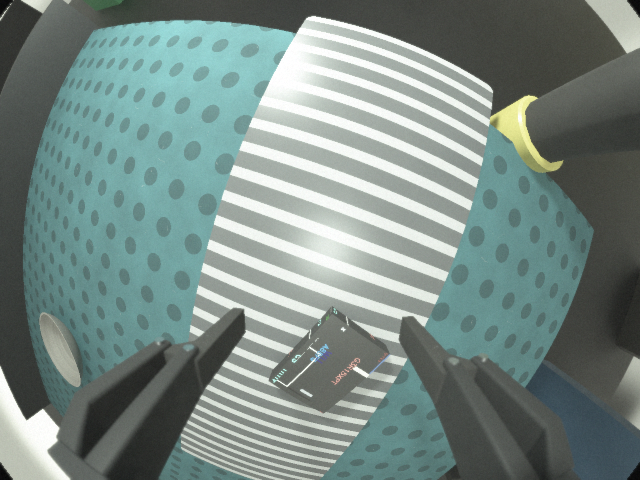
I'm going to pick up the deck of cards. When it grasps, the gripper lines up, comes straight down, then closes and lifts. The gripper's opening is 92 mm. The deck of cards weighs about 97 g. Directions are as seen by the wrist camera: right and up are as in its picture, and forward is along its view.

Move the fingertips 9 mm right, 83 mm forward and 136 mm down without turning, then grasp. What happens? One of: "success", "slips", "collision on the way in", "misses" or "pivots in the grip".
misses
